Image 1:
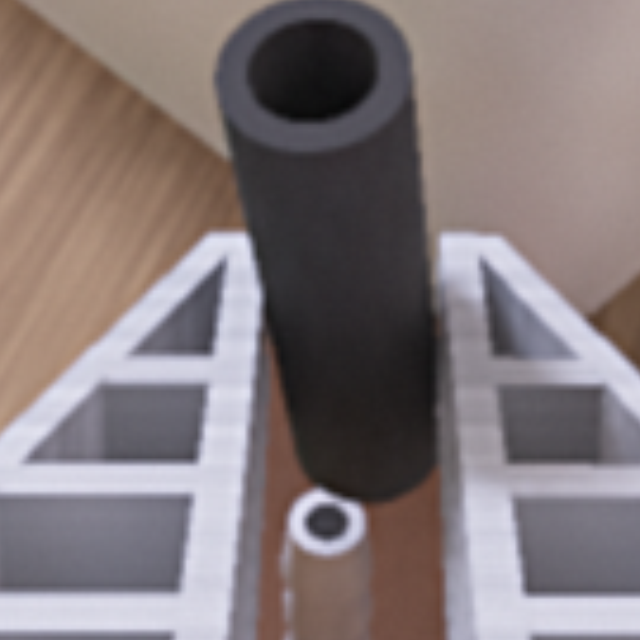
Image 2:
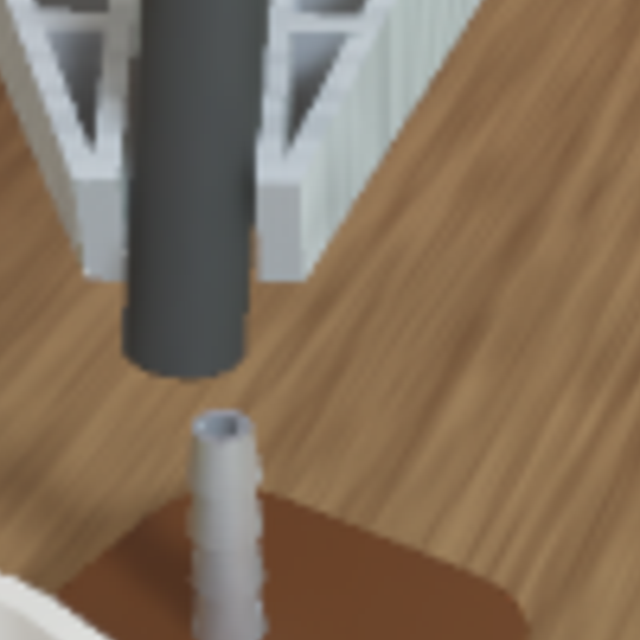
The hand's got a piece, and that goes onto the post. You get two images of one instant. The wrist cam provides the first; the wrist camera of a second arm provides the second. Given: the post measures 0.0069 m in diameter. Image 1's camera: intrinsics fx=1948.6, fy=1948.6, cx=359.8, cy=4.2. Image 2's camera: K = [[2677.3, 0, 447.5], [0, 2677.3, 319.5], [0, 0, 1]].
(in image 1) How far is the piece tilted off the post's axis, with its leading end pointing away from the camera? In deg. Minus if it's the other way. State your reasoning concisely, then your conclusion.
Leading end at (369, 435)
30 mm back along its center line: (332, 196)
If it were straight, that would be at (373, 138)
The difference has a component of 52.7 px towards the camera
At about 12.16 px/mm, that's 52.7 / 12.16 = 4.3 mm
Its back end leans asin(4.3 / 30) = 8° that way, so its leading end points away from the camera
So: 8

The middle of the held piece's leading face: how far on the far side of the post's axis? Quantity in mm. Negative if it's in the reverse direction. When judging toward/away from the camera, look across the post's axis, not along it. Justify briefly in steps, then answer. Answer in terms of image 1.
Image 1: leading end at (369, 435), post at (327, 521)
Image 2: leading end at (183, 353), post at (221, 426)
Let g be the gap along the axis, d the offset away from image 1's camera, and s the offset to the right in image 1
s ≈ 3.1 mm
In image 1 it looks 5.8 mm out along the axis: 0.55 g + 0.83 d - 0.02 s = 5.8
In image 2 it looks 6.5 mm out along the axis: 0.82 g - 0.58 d + 0.05 s = 6.5
Solving: g = 8.7 mm, d = 1.3 mm
So: 1.3

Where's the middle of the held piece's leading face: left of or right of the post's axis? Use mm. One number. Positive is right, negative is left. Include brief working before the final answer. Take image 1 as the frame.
Leading end at (369, 435), post at (327, 521)
Gap along the axis ≈ 8.7 mm
Pushed straight on, it lands at (368, 506)
Its miss has a component of 41.5 px right
Scale that way ≈ 13.6 px/mm
Offset = 41.5 / 13.6 = 3.1 mm
So: 3.1
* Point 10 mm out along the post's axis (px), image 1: (326, 439)
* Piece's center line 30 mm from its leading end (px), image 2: (203, 29)
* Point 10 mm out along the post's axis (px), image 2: (218, 333)
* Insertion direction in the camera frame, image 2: [-0.02, 0.84, 0.55]
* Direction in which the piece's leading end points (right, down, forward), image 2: [-0.10, 0.90, 0.42]
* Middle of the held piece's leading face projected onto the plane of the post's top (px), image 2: (186, 434)

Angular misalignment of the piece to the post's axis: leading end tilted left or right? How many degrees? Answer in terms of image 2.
Left, 5 deg

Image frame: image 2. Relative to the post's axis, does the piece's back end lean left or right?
Right
